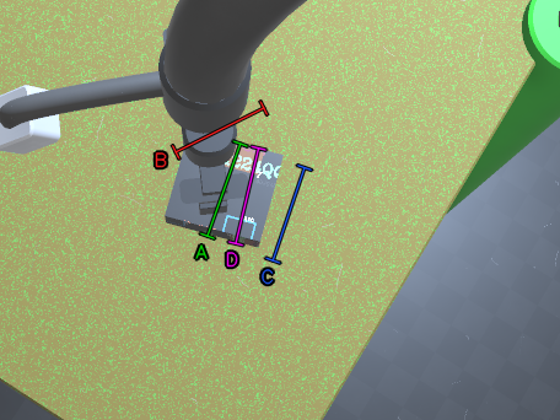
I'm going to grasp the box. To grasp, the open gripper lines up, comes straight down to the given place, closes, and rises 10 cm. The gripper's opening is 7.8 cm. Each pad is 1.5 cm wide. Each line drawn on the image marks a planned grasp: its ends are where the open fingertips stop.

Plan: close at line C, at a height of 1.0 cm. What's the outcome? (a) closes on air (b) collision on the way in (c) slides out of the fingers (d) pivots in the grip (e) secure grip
a
